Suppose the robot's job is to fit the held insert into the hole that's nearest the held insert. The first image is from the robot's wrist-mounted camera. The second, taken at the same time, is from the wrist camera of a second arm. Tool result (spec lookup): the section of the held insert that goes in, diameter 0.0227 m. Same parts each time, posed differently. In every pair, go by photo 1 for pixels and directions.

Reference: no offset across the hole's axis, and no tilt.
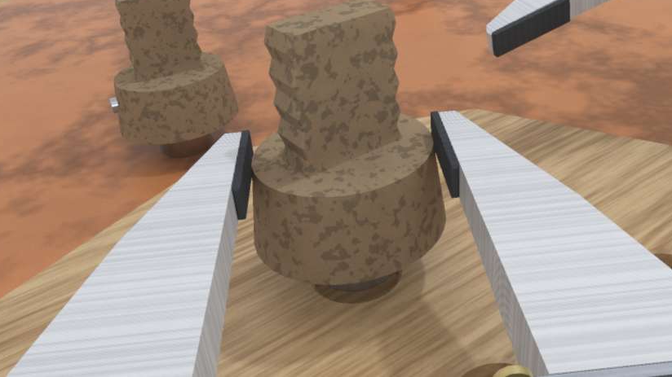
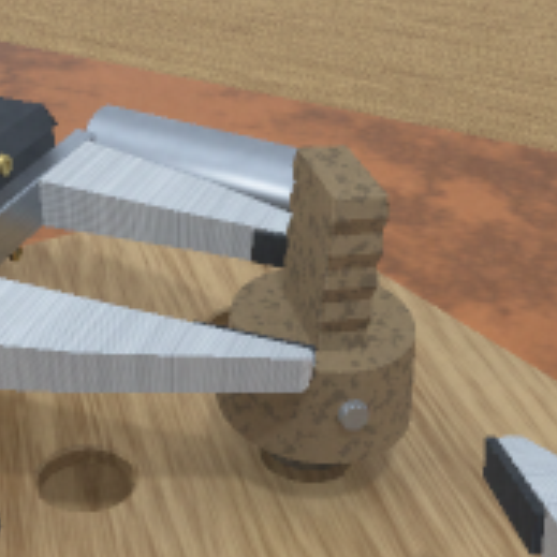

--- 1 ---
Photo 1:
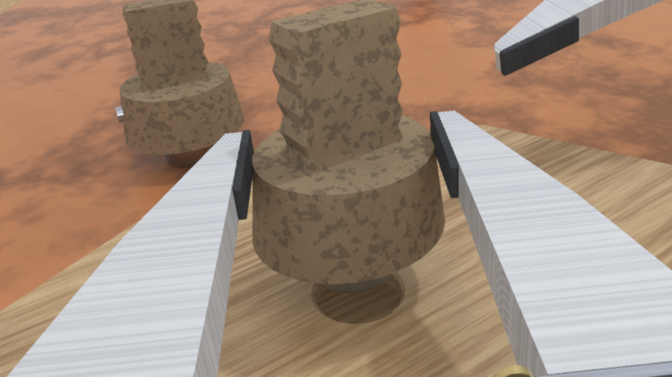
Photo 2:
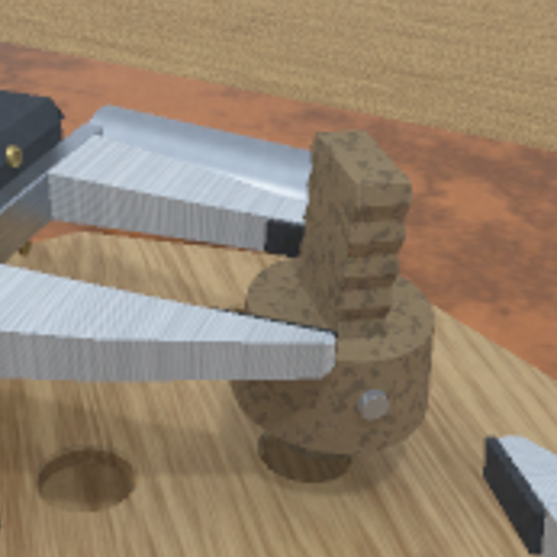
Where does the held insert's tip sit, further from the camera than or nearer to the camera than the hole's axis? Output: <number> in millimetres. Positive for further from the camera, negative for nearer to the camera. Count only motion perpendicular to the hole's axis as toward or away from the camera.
3.1
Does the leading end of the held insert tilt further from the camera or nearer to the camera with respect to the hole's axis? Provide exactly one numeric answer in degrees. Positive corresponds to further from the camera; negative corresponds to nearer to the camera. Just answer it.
-1
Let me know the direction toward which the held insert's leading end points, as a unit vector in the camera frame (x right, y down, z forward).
[0.05, 0.87, 0.48]

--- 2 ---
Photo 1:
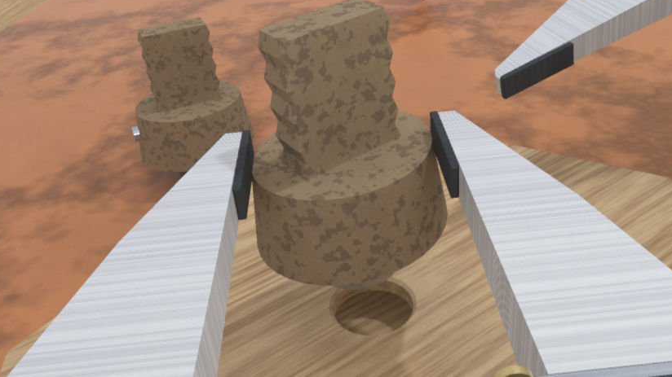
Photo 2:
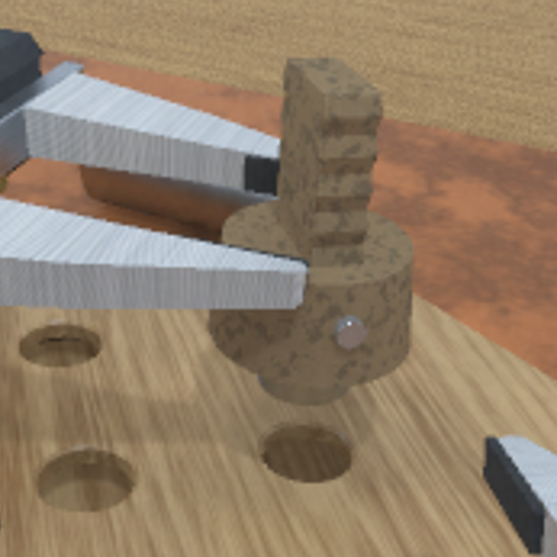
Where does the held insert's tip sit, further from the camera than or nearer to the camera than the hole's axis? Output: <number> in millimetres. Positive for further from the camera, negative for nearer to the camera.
-3.2
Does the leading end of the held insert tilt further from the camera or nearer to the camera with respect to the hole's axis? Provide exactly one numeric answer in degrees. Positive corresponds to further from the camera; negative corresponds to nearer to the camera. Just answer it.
1
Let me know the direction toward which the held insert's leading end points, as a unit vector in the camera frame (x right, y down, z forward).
[0.11, 0.85, 0.52]

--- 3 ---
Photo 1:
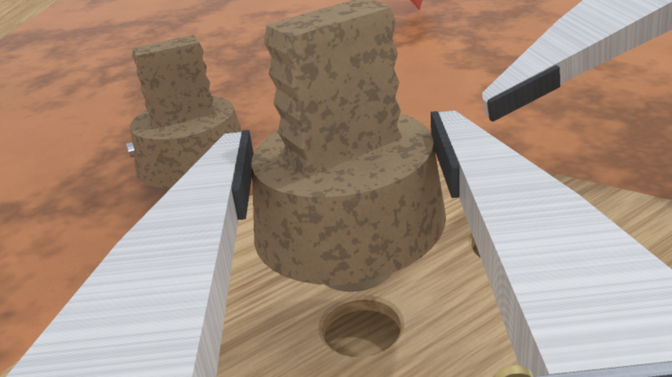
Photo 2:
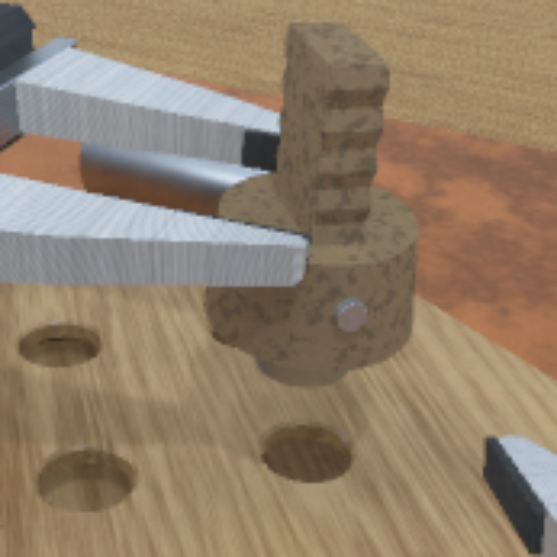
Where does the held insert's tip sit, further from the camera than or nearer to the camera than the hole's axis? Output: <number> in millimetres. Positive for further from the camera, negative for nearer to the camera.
-3.6
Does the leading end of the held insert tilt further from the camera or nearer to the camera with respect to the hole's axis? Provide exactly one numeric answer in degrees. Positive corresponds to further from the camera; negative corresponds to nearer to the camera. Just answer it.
0
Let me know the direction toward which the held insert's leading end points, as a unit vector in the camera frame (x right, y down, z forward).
[0.08, 0.86, 0.50]

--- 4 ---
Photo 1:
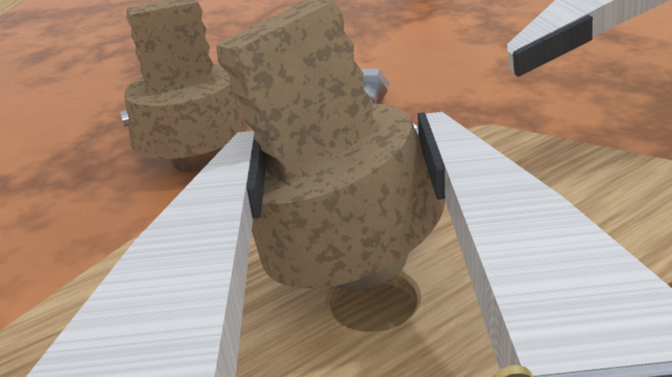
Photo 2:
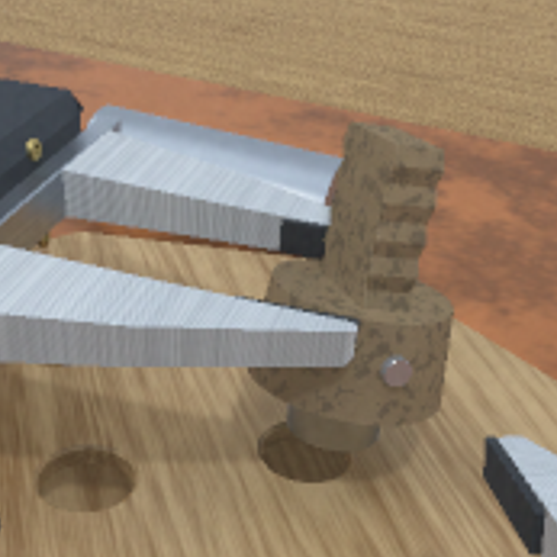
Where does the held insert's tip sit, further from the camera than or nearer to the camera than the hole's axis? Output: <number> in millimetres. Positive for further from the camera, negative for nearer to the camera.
5.4
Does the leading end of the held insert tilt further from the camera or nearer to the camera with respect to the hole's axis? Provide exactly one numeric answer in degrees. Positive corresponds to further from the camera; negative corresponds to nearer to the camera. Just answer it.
-2
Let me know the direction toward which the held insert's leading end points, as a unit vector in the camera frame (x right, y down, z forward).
[0.30, 0.84, 0.46]

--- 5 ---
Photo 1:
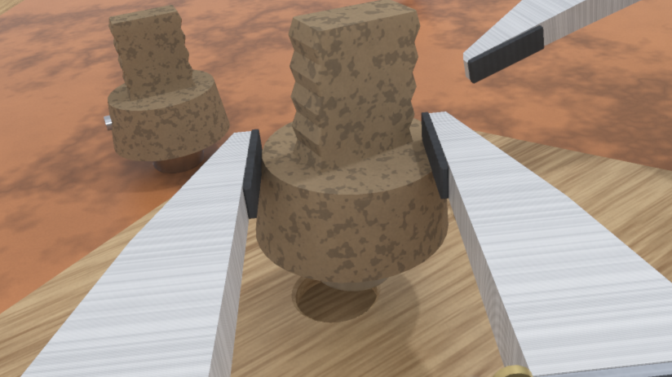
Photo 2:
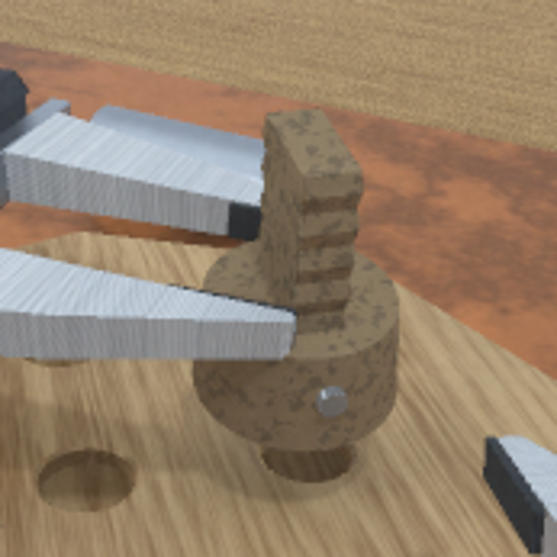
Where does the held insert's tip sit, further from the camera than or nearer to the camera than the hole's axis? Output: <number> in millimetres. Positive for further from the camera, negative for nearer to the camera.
-3.9
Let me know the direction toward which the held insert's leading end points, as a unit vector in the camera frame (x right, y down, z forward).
[-0.01, 0.87, 0.50]
